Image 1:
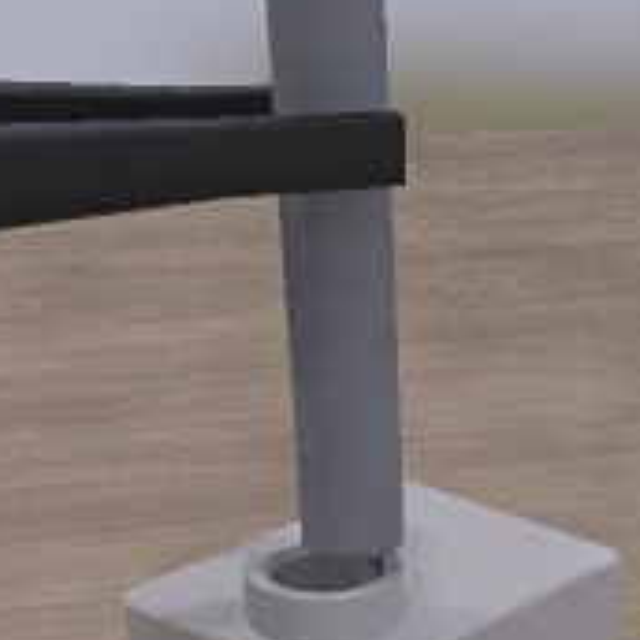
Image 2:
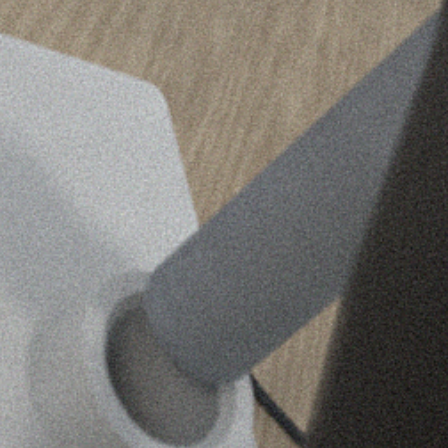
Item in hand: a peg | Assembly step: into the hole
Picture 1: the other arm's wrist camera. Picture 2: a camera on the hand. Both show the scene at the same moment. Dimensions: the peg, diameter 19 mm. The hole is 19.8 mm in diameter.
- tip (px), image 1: (353, 548)
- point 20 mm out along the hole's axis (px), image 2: (276, 294)
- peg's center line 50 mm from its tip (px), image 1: (339, 262)

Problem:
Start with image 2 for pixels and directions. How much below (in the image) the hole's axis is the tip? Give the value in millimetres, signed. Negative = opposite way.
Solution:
-3

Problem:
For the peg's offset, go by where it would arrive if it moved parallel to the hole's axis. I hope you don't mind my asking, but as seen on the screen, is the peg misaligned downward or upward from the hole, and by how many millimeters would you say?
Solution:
Upward, 3 mm

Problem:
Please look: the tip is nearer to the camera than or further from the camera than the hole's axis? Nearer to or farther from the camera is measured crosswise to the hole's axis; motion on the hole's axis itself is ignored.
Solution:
further

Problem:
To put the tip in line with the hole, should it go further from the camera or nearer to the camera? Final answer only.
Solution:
nearer
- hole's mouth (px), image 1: (323, 566)

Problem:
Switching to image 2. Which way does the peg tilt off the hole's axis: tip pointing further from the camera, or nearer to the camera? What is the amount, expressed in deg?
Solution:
further, 2°

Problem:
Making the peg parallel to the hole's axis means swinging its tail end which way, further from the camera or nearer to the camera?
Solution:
further
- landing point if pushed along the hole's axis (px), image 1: (354, 563)
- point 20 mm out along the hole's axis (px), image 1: (318, 461)
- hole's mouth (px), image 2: (172, 369)

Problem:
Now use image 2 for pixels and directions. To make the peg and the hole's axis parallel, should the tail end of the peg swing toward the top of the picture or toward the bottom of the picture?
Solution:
down

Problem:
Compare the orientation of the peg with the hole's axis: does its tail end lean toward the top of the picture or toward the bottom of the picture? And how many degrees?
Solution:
up, 4°
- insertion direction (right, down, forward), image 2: [-0.73, 0.60, 0.34]
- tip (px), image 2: (195, 325)
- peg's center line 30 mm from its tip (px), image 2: (338, 200)
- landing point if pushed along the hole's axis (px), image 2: (180, 335)
